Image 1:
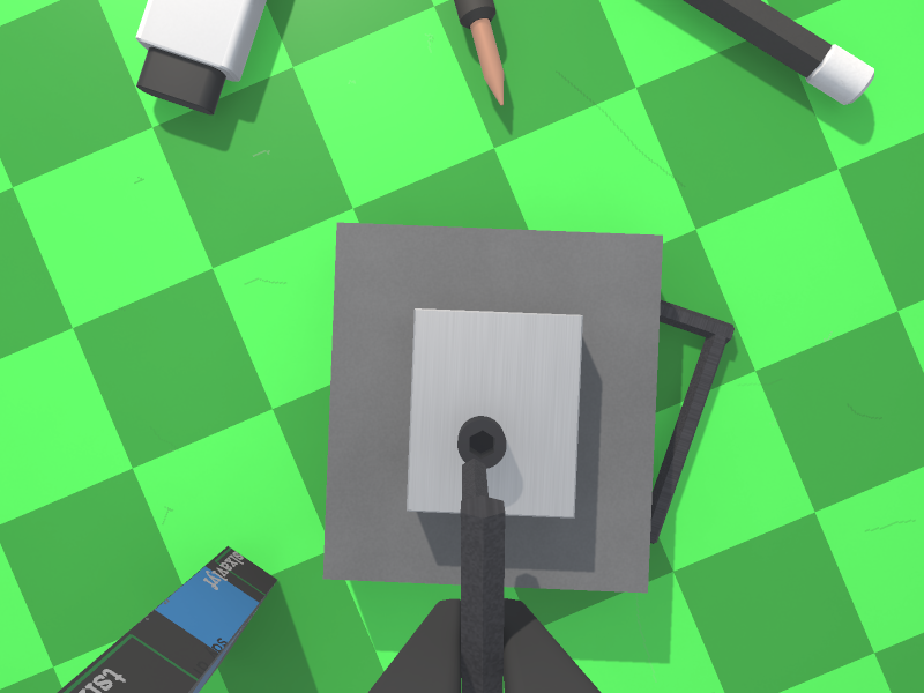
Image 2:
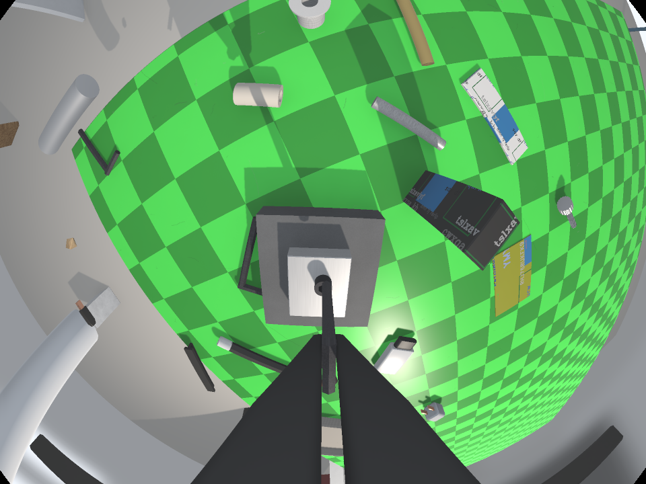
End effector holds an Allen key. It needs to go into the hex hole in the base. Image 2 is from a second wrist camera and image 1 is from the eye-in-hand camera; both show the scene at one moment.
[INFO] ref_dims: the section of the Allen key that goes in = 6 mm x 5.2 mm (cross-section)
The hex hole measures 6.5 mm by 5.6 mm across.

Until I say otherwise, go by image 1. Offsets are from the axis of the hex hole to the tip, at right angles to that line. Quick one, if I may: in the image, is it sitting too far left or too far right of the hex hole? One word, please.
left
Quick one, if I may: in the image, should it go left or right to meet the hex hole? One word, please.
right
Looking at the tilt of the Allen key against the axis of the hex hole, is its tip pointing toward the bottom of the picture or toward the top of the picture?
Up
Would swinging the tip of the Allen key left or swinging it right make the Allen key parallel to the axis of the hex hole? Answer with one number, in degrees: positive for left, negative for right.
0
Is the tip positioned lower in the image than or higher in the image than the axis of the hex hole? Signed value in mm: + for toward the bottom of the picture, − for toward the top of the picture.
5
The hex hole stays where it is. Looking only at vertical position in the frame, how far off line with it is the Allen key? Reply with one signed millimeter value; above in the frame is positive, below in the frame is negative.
-5 mm
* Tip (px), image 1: (473, 470)
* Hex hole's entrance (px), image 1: (482, 444)
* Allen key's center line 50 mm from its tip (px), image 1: (479, 607)
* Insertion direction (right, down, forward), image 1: [0.01, -0.01, 1.00]
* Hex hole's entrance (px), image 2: (323, 289)
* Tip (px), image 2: (326, 285)
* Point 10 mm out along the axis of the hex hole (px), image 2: (323, 298)
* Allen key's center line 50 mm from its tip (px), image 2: (328, 329)
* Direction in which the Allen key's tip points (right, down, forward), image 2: [0.00, -0.21, 0.98]
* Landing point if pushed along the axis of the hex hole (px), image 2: (326, 282)
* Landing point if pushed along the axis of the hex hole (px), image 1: (473, 467)
